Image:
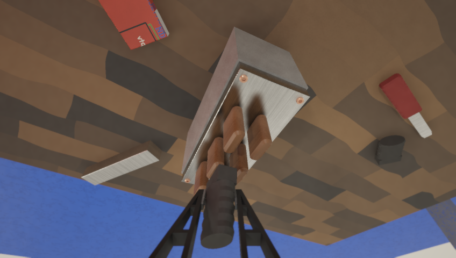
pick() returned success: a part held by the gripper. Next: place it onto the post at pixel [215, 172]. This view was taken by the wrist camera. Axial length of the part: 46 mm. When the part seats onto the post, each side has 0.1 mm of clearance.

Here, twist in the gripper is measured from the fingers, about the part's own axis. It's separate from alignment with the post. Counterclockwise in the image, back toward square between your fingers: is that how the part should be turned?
Yes

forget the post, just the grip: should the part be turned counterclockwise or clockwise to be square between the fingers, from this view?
counterclockwise

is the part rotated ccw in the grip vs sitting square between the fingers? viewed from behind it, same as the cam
no

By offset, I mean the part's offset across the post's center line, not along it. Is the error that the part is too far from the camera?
No

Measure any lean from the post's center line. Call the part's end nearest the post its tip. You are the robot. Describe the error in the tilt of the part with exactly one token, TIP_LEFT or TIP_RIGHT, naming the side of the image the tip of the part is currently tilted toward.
TIP_RIGHT

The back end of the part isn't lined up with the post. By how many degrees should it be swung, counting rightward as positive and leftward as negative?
+4°

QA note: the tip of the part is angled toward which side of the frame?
Right

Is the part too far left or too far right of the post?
right
